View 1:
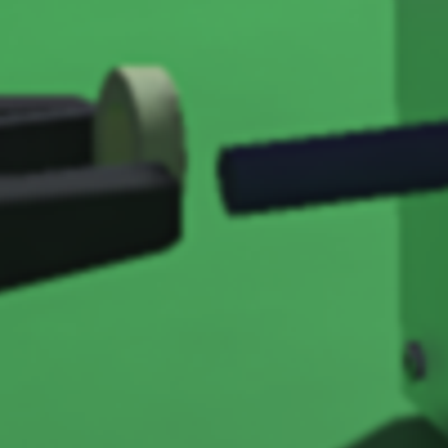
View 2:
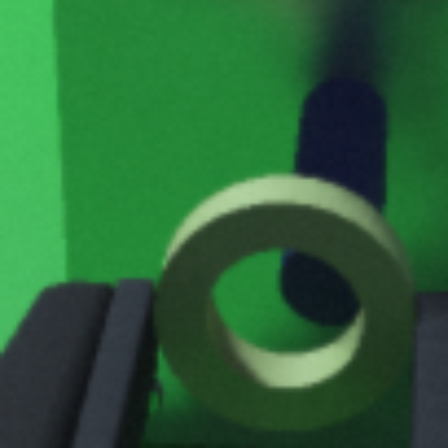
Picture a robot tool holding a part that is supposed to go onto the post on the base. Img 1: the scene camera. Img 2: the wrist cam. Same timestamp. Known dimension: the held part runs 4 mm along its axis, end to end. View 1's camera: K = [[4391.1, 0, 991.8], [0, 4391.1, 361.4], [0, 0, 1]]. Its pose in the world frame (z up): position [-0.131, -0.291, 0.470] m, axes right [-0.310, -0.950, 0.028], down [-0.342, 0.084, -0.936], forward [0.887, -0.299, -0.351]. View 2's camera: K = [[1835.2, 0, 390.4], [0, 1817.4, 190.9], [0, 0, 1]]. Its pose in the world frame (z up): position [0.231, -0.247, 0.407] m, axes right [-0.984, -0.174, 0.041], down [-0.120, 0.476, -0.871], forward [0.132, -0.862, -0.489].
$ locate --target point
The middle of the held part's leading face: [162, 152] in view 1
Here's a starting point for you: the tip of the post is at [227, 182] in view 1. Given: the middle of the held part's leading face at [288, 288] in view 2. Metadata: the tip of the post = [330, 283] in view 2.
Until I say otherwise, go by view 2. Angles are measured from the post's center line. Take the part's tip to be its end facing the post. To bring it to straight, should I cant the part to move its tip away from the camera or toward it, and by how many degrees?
Tip toward the camera, 5°

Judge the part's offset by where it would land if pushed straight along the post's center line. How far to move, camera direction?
2.6 mm away from the camera.

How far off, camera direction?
2.6 mm too close to the camera.

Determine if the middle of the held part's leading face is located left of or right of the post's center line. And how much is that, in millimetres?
left, 2.6 mm

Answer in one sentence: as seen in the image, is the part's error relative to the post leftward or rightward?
Its error is leftward.
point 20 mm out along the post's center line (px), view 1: [9, 209]
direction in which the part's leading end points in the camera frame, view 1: [0.88, -0.05, 0.47]
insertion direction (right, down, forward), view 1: [0.89, -0.14, 0.44]
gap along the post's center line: 5.2 mm
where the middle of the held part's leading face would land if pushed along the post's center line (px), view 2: [293, 245]
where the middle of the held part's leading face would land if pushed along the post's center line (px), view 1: [217, 145]
